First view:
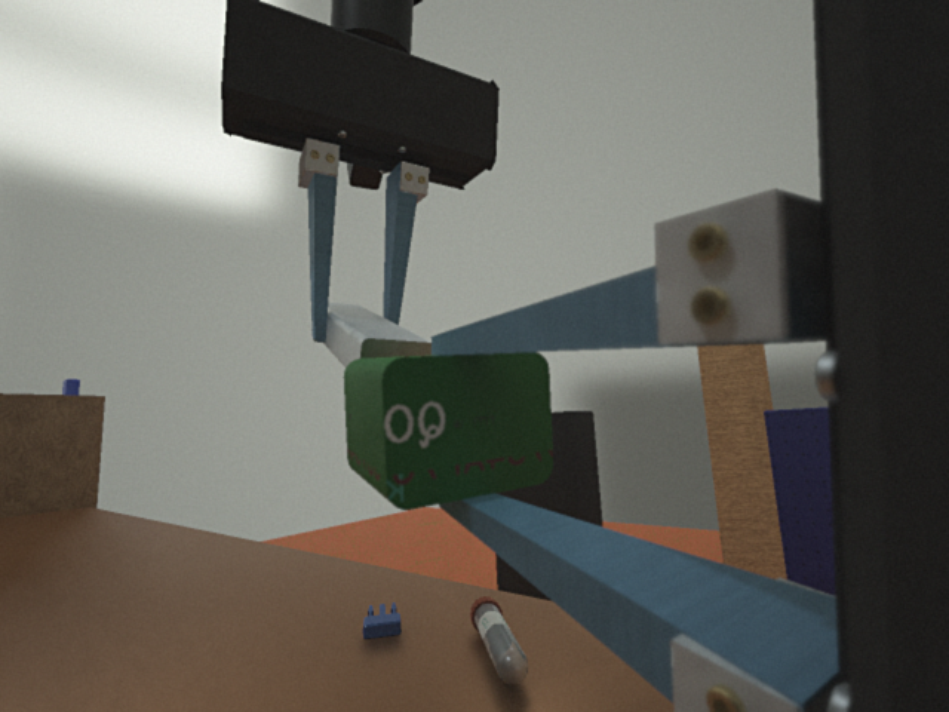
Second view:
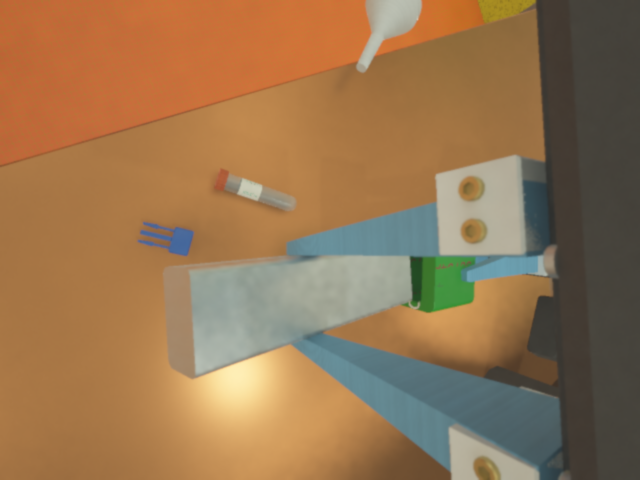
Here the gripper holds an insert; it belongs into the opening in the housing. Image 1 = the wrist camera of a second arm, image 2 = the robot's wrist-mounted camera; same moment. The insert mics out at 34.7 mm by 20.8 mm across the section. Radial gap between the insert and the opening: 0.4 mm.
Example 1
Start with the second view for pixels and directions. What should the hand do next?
Swing the insert's rear end 3 deg toward the top of the picture and 13 deg away from the viewer, pivoting on its tip. Twist it 6 deg clockwise, as seen from its rear end. Move the insert 3 mm toward the bottom of the picture and 21 mm away from the viewer. Then push it straight in.

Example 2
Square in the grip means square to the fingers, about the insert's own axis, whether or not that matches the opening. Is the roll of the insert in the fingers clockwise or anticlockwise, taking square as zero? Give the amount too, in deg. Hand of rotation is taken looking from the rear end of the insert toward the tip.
0 deg

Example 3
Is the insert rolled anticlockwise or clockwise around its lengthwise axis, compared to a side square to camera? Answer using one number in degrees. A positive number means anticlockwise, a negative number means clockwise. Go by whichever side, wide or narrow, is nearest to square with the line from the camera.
-12

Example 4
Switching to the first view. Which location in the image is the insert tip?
[398, 363]

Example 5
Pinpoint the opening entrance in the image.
[409, 417]

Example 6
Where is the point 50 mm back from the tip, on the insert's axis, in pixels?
[369, 341]

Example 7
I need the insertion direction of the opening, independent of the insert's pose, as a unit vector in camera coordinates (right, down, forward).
[0.45, -0.01, -0.89]

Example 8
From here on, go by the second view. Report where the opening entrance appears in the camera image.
[409, 276]

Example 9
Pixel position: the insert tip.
[395, 273]

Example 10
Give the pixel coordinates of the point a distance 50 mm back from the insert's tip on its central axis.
[345, 284]

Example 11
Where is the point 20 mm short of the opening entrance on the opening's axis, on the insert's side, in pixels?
[389, 278]

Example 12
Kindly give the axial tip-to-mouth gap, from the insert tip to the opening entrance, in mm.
35 mm

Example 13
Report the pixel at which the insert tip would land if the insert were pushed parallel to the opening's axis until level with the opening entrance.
[431, 268]

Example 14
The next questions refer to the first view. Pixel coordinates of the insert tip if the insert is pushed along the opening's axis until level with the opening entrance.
[427, 363]
